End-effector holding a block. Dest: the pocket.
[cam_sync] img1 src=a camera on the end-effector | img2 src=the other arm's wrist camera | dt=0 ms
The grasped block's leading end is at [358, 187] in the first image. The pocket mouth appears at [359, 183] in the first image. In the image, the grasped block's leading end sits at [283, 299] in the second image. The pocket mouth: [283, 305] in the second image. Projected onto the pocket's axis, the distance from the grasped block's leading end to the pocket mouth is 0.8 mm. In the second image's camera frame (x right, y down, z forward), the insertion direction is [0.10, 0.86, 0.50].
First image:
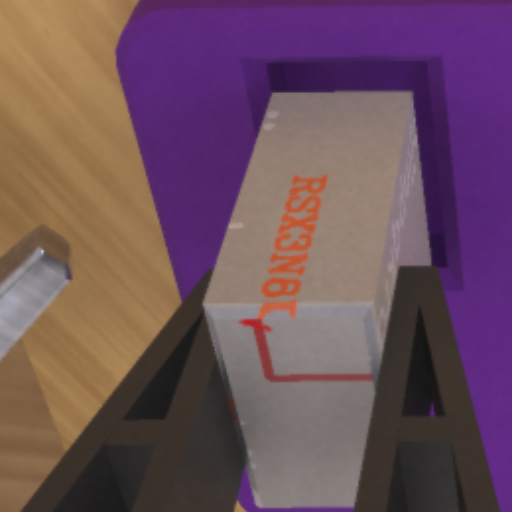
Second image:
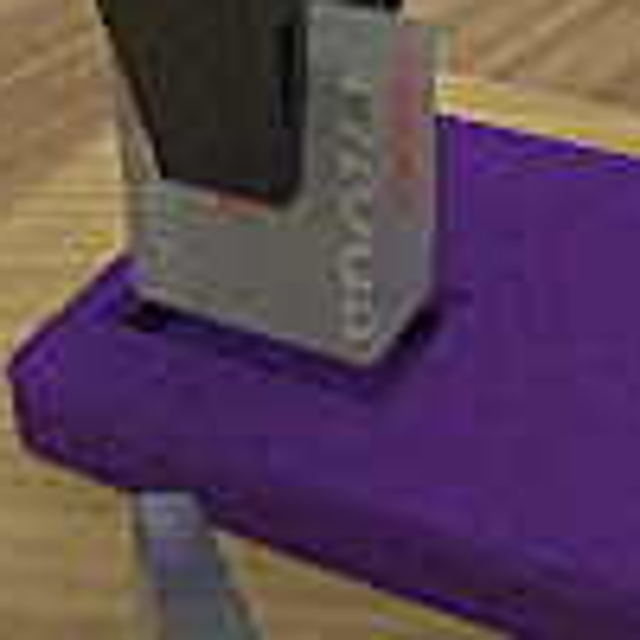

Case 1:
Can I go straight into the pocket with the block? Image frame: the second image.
Yes. It's lined up and straight, so push it straight in.
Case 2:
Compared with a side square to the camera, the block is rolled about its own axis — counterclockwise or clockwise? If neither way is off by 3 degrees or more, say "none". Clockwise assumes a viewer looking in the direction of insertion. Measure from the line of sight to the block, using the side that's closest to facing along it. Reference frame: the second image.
clockwise
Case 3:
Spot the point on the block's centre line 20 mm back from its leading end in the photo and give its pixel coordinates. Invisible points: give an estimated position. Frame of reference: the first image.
[330, 319]
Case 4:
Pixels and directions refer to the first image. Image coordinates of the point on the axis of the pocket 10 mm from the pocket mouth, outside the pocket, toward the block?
[346, 244]
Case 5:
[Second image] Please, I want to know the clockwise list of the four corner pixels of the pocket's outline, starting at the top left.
[119, 310], [203, 231], [447, 299], [377, 392]
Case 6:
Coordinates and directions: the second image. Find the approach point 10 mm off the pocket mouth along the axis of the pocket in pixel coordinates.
[280, 226]
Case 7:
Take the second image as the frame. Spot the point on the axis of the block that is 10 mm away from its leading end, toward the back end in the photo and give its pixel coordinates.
[279, 219]
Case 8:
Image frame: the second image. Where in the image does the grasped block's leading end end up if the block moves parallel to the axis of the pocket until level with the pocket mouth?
[283, 305]
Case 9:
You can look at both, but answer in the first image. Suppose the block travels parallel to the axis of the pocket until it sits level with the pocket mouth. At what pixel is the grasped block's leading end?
[359, 183]
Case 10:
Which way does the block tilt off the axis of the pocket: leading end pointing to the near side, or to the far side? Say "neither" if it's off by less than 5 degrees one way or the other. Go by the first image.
neither
